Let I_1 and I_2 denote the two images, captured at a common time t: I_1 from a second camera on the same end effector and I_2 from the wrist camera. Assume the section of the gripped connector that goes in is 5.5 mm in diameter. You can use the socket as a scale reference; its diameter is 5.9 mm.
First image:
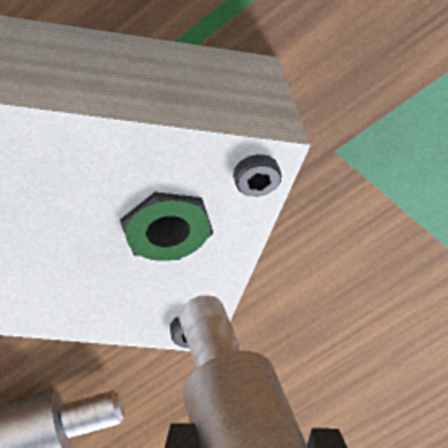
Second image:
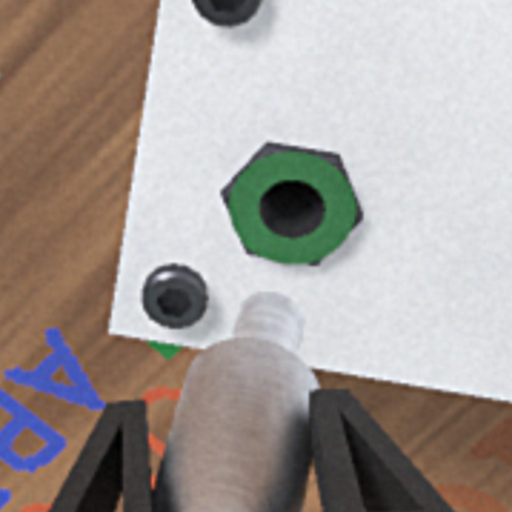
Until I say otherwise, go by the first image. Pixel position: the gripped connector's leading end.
[199, 306]
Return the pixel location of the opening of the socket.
[168, 231]
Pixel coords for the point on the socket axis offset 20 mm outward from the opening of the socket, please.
[190, 363]
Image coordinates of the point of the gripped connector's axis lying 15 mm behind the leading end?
[240, 416]
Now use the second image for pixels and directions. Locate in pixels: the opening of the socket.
[292, 208]
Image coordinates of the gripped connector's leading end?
[272, 313]
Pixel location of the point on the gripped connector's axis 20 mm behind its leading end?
[234, 471]
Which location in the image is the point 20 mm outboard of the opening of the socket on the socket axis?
[293, 329]
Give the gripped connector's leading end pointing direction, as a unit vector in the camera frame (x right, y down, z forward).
[0.24, -0.40, 0.89]
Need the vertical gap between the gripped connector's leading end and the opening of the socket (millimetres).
14.0 mm
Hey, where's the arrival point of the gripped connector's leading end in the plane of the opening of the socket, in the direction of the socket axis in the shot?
[273, 231]
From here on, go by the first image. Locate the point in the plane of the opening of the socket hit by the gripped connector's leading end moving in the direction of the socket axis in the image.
[182, 218]
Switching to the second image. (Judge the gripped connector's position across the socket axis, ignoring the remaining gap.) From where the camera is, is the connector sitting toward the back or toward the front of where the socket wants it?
back
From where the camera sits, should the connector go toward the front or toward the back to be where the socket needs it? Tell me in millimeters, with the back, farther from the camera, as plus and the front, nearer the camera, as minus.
-2.3 mm
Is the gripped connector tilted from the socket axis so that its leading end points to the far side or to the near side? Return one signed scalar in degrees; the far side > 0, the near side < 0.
-3.0
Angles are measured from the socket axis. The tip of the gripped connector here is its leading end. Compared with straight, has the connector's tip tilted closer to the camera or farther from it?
Closer to the camera.
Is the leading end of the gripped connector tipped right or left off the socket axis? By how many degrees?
right, 7.5°
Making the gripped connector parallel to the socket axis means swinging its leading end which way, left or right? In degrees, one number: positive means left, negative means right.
7.5
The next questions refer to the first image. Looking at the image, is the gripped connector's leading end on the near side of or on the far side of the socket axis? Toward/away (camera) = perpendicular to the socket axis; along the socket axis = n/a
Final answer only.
near side
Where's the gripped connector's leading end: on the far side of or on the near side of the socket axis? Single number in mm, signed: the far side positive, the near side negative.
-1.8
